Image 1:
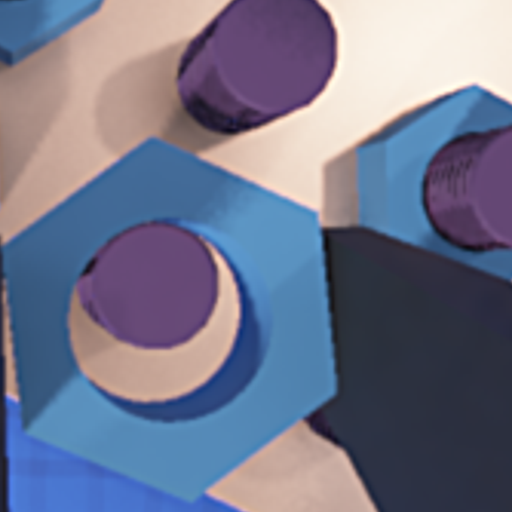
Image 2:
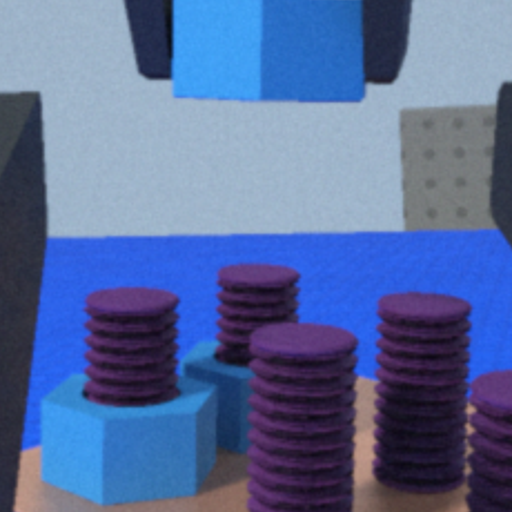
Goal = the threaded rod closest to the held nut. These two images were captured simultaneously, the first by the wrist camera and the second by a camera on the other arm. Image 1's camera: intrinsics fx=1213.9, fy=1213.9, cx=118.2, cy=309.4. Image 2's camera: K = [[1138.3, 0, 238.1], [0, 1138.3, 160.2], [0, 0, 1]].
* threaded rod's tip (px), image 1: (156, 286)
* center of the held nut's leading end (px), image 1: (150, 311)
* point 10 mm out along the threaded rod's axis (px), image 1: (166, 288)
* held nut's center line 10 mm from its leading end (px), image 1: (162, 316)
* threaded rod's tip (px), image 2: (304, 334)
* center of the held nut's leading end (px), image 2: (272, 97)
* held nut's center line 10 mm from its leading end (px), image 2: (273, 40)
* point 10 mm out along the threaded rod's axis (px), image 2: (305, 279)
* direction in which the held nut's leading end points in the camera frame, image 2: [-0.02, 1.00, 0.09]
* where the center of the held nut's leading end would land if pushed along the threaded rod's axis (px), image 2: (267, 333)
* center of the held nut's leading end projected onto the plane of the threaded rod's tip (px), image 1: (113, 295)

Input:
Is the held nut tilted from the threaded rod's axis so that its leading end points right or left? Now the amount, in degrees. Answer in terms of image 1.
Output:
0°
